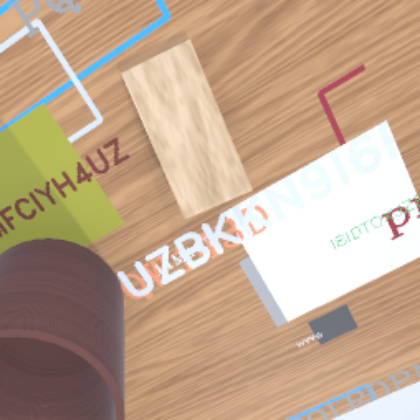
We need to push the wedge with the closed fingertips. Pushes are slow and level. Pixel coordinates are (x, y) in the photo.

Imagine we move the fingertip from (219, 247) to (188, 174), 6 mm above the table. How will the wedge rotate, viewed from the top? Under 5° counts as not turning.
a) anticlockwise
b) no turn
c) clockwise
c
